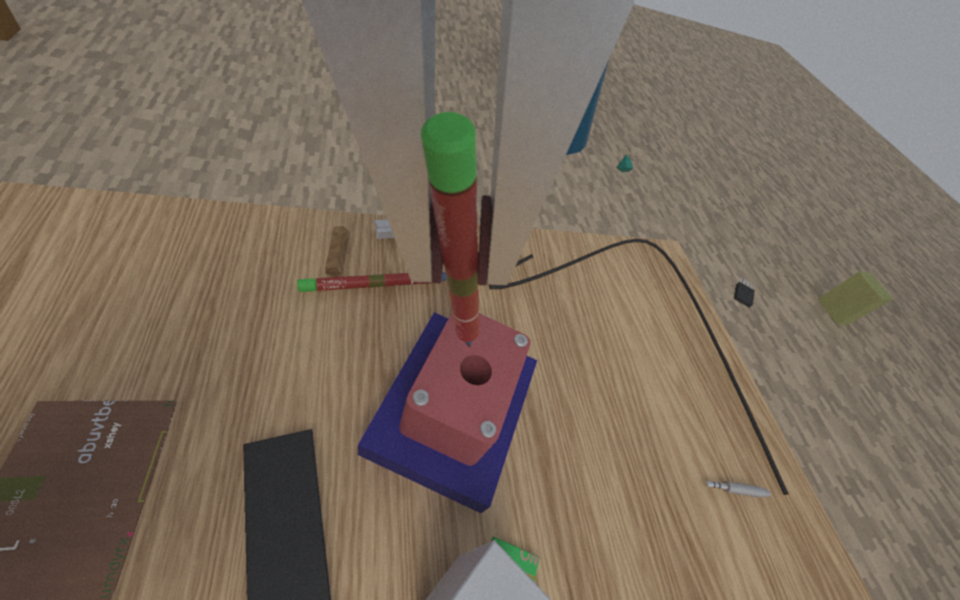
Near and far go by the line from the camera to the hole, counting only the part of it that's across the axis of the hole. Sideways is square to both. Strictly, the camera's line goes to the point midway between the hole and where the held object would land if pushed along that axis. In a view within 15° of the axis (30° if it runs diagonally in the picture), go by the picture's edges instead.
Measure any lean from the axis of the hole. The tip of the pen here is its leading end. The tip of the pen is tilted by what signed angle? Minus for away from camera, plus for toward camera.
-18°
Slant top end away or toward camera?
away
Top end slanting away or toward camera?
toward
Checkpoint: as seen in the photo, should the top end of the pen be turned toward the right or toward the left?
right
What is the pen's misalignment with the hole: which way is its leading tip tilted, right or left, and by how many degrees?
Right, 8 degrees
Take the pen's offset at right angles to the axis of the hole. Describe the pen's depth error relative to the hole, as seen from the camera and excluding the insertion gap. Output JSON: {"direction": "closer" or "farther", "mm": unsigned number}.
{"direction": "closer", "mm": 12.4}
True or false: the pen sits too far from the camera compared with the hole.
False
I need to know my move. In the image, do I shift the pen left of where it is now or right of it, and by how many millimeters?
Right of it, 7.1 mm
